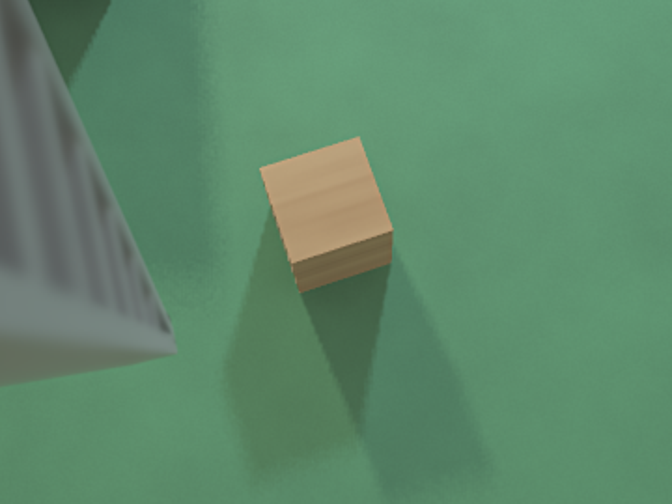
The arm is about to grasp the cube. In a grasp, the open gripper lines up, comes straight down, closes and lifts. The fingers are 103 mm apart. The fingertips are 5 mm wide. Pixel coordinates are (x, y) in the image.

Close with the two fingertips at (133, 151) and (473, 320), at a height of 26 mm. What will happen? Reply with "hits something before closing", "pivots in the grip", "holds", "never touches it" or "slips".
slips
